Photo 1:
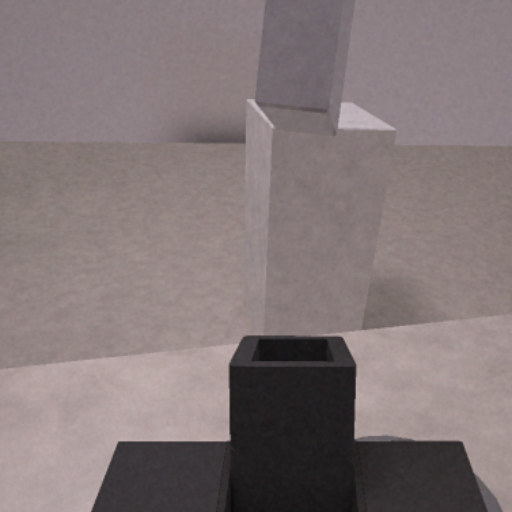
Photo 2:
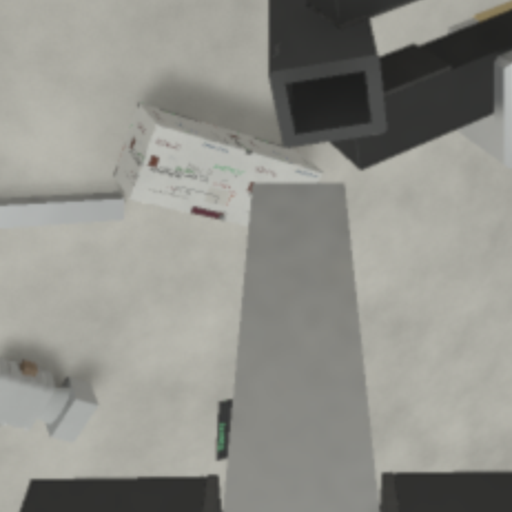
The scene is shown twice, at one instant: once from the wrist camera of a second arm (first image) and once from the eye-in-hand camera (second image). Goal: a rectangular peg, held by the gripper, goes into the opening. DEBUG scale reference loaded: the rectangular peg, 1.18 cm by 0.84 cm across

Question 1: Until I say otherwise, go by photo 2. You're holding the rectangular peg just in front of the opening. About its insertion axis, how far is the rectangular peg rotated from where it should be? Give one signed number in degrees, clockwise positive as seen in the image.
+9°

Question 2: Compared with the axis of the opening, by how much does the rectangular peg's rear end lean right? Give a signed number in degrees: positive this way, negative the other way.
-1

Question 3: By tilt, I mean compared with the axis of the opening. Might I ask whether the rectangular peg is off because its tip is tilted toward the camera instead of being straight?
No

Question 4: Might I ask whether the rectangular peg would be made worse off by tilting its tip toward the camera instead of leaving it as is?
No

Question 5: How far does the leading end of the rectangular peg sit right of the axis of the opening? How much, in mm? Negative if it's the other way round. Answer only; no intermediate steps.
-6

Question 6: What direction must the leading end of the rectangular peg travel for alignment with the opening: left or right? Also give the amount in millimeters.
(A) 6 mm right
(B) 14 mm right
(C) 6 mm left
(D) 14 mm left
A
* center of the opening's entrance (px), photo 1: [293, 349]
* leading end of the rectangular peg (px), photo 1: [298, 122]
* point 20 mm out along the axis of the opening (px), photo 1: [294, 177]
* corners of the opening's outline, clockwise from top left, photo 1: [258, 338], [327, 339], [334, 361], [251, 361]
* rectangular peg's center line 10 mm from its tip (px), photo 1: [309, 35]
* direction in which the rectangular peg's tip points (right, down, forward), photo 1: [-0.13, 0.98, 0.16]
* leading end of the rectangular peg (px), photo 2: [298, 210]
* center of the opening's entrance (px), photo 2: [329, 103]
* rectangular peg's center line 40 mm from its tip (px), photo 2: [300, 427]
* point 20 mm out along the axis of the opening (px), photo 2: [337, 176]
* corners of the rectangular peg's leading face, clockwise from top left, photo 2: [252, 181], [344, 181], [343, 237], [255, 238]
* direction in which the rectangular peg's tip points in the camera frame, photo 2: [-0.03, -0.59, 0.81]
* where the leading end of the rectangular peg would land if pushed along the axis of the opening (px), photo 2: [294, 106]
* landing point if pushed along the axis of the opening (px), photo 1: [296, 340]
